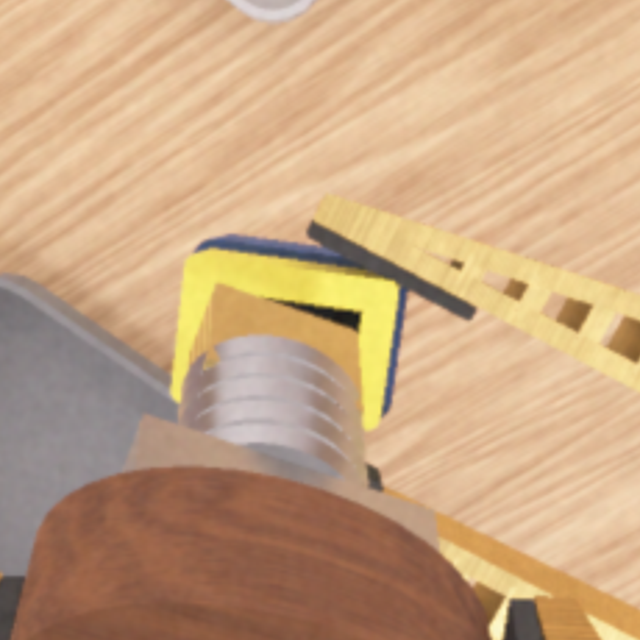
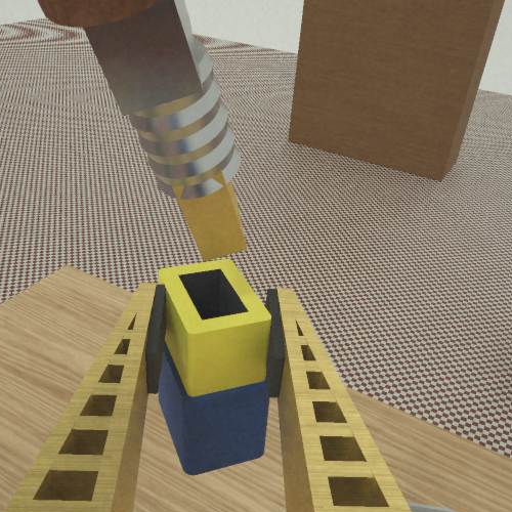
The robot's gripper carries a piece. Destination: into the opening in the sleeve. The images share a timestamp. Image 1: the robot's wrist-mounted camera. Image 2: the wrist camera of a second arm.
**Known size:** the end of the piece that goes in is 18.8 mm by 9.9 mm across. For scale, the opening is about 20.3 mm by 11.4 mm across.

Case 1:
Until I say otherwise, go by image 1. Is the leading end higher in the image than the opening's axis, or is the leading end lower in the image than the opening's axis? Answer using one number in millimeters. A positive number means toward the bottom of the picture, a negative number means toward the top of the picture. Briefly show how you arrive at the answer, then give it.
Leading end at x=273, y=339, opening at x=283, y=342
Gap along the axis ≈ 16.6 mm
Pushed straight in, it lands at x=284, y=327
Its miss has a component of 15.1 px toward the top of the picture
Scale that way ≈ 7.47 px/mm
Offset = 15.1 / 7.47 = 2.0 mm
=> -2.0
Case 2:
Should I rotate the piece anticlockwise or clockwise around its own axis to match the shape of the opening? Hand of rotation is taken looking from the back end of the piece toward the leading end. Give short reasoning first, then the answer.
Across its leading end, its midline runs from x=206, y=315 to x=339, y=362
Matched to the opening, that would run from x=202, y=331 to x=344, y=346
So it's rolled about 14° clockwise
=> Anticlockwise
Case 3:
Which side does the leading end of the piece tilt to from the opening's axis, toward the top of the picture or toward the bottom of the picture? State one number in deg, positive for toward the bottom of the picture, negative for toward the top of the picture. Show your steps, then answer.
Leading end at x=273, y=339
50 mm back along its center line: x=268, y=569
If it were straight, that would be at x=228, y=388
The difference has a component of 187.0 px toward the bottom of the picture
At about 10.26 px/mm, that's 187.0 / 10.26 = 18.2 mm
Its back end leans asin(18.2 / 50) = 21° that way, so its leading end points toward the top of the picture
=> -21
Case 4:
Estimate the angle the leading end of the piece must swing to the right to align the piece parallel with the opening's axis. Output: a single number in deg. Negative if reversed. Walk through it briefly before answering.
Leading end at x=273, y=339
50 mm back along its center line: x=268, y=569
If it were straight, that would be at x=228, y=388
The difference has a component of 33.5 px to the right
At about 10.34 px/mm, that's 33.5 / 10.34 = 3.2 mm
Its back end leans asin(3.2 / 50) = 4° that way, so its leading end points to the left
=> 4
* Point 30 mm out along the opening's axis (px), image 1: x=263, y=367
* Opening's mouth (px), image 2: x=211, y=292
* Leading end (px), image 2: x=221, y=229
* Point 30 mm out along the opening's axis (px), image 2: x=214, y=175
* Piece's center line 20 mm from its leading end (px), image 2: x=194, y=156
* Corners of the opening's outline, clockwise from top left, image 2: x=178, y=275, x=220, y=268, x=248, y=311, x=201, y=320
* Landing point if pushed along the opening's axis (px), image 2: x=219, y=291
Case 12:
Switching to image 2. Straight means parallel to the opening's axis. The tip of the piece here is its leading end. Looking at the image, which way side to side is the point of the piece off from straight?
Right
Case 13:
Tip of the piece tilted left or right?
Right
